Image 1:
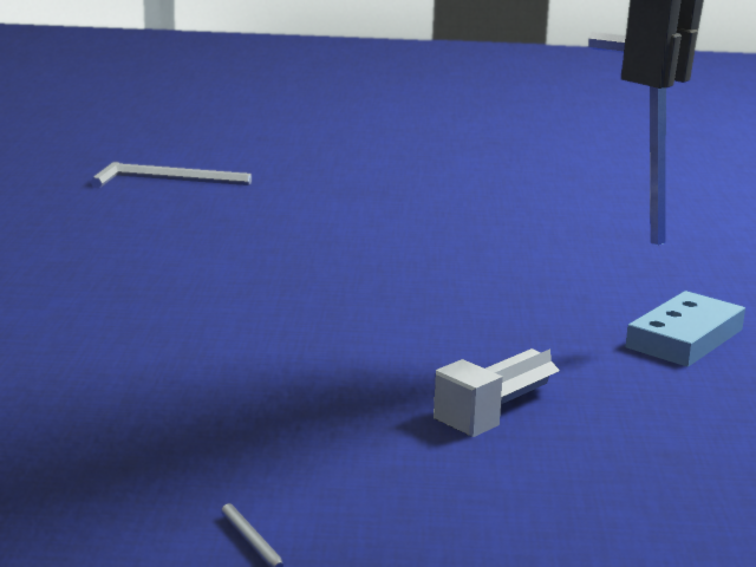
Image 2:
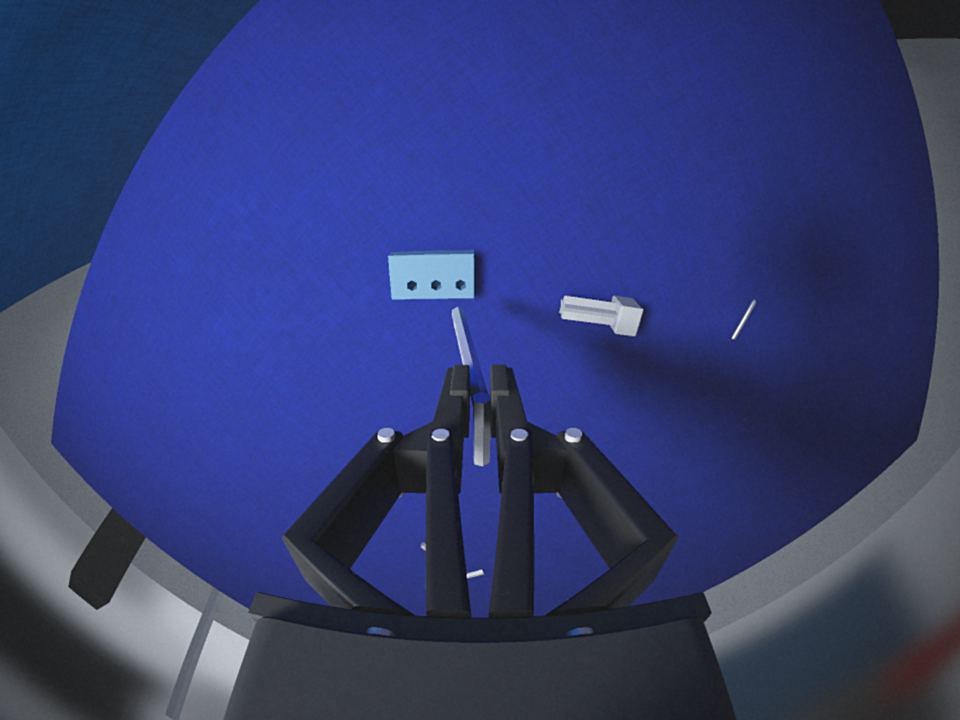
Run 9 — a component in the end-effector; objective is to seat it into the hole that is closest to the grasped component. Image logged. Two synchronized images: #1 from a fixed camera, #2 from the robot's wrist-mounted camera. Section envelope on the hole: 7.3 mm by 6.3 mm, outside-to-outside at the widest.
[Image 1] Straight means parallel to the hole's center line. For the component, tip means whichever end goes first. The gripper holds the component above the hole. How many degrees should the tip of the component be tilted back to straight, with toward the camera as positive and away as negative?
+7°

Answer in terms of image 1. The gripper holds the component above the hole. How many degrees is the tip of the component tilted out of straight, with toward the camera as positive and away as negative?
-7°

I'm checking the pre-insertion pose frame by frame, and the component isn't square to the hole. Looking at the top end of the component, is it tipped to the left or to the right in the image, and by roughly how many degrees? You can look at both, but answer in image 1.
To the left, about 6°

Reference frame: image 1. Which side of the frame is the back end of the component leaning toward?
Left

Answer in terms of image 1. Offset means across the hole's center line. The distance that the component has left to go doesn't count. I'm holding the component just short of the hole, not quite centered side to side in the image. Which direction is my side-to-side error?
Leftward.

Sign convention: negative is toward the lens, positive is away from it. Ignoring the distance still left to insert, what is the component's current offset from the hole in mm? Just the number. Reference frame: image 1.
1.6

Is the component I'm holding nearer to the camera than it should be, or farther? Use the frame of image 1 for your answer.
It's farther than it should be.

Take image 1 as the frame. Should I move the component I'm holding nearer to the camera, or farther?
I should move it nearer.
